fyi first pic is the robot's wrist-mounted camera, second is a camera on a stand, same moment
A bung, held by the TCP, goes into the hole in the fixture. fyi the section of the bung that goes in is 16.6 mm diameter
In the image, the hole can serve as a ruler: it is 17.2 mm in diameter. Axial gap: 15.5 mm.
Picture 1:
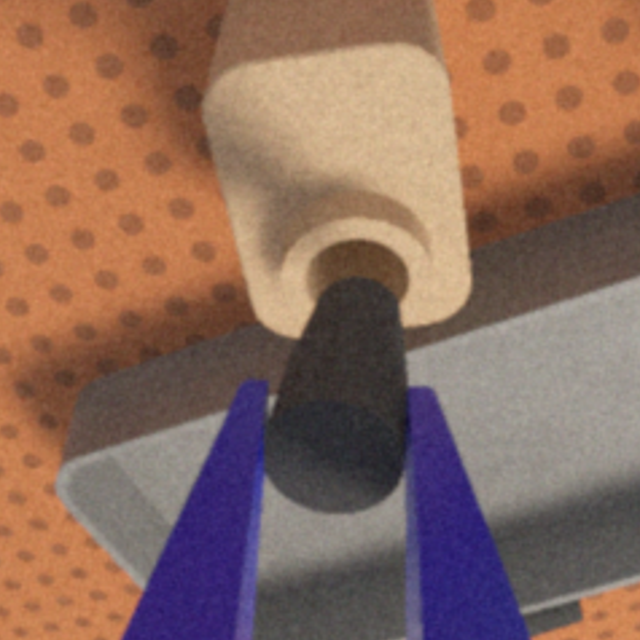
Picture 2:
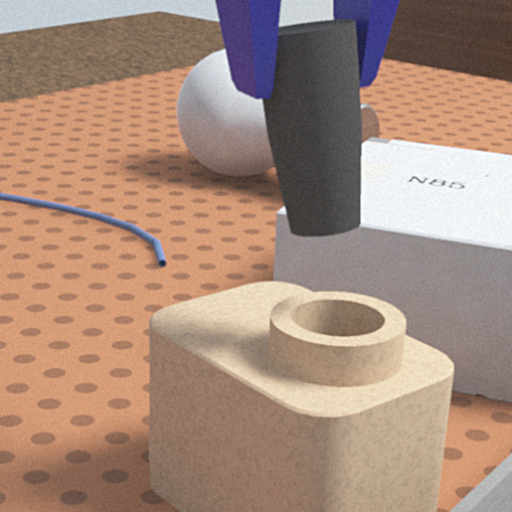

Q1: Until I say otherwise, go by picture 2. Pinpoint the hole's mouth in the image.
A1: [337, 317]

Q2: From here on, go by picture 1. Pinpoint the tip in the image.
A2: [358, 314]

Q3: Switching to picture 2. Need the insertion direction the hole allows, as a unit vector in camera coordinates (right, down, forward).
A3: [-0.03, 0.90, 0.43]

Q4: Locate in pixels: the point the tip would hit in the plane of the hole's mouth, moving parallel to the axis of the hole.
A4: [320, 306]

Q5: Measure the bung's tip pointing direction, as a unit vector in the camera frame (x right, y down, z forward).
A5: [0.13, 0.93, 0.35]

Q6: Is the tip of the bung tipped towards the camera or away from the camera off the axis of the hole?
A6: Towards

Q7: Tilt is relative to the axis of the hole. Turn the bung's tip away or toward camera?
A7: away

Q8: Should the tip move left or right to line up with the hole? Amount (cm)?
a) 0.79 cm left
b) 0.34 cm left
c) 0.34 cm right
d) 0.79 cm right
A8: c

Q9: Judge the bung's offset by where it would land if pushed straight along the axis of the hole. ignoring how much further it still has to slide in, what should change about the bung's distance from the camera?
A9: make it closer

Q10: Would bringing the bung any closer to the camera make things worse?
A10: No

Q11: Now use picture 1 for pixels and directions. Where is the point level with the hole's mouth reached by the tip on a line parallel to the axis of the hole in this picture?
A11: [357, 252]

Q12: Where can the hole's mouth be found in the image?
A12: [357, 281]

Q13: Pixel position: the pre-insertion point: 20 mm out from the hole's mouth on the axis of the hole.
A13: [358, 363]

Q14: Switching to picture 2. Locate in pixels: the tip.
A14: [325, 226]

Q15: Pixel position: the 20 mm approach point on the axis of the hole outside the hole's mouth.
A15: [345, 212]

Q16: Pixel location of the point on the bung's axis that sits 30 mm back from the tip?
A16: [306, 57]

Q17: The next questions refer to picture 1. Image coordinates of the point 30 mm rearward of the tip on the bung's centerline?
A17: [336, 435]

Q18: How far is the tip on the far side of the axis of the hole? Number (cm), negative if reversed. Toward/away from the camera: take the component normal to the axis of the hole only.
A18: -0.58

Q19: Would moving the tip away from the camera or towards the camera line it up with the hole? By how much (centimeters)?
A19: Away, 0.58 cm
